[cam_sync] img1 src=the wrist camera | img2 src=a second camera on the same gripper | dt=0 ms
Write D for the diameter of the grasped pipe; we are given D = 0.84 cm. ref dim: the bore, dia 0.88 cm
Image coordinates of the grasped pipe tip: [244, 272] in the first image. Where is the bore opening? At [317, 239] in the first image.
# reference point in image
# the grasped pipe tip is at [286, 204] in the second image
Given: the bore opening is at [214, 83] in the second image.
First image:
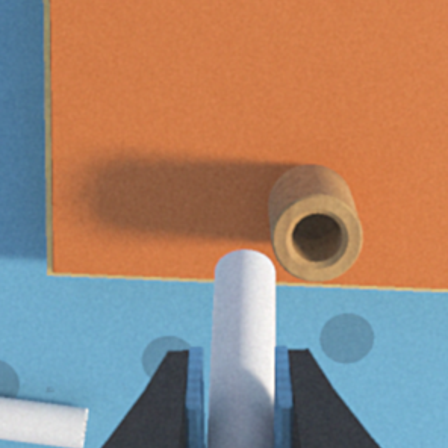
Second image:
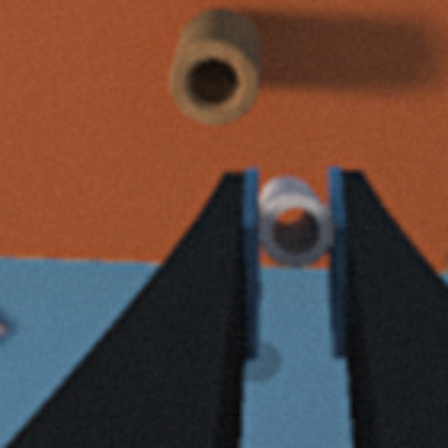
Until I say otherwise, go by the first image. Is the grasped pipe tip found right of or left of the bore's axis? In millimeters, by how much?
12 mm left

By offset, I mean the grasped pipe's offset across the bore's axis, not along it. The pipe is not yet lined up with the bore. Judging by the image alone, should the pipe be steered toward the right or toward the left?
Toward the right

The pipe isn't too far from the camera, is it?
No, it isn't.

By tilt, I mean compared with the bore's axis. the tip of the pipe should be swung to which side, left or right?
left

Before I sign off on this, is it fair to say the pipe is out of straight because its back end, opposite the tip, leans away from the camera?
Yes

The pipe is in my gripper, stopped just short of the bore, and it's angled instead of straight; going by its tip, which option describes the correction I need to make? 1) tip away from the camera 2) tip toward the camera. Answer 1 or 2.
1
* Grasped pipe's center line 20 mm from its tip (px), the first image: [242, 373]
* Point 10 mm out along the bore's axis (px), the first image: [321, 258]
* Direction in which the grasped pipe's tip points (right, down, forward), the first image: [0.00, -0.69, 0.72]
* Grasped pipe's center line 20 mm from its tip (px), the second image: [290, 214]
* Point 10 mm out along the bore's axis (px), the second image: [211, 103]
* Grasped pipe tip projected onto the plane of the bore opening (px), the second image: [286, 118]
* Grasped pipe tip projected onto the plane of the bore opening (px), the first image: [242, 202]
